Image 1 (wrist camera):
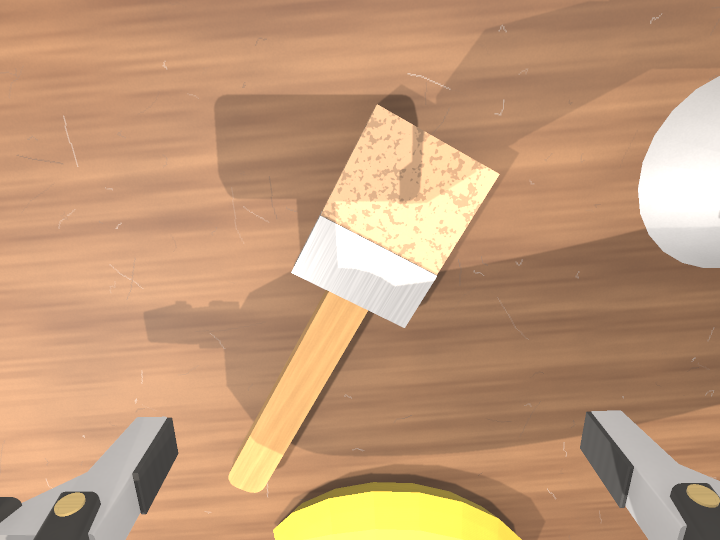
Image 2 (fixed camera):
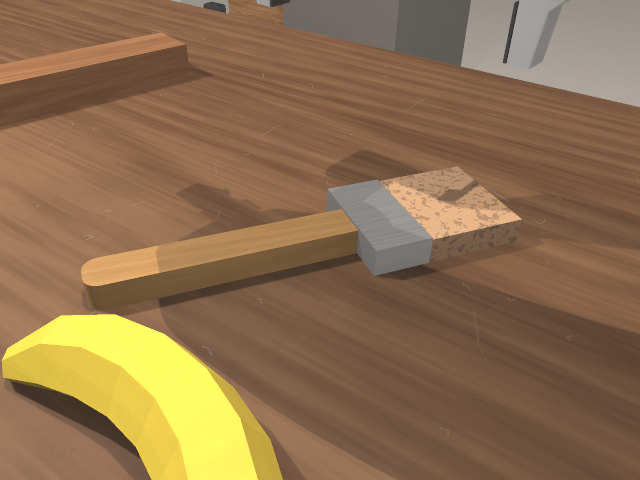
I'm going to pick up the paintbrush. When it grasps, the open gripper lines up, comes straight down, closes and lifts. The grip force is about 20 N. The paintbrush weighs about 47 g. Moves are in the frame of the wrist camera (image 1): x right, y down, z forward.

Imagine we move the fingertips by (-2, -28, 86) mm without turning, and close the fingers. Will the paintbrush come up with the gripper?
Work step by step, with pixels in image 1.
Open fingertips: (254, 296) and (479, 293)
Their height above the table: 4 mm
Way in: clear.
The fingers overlap it by 9 mm from their tips.
Width at the pads: 44 mm
Once gripped, the pads press on it about 20° from head-on.
Weight: about 47 g
Center of mass: (350, 293), 6 mm horizontally from the middle of where it's gripped
The pads can hold that.
Answer: Yes.

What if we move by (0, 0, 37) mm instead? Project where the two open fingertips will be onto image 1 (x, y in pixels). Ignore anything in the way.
(224, 392) and (524, 387)

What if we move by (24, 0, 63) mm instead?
(308, 373) and (563, 370)
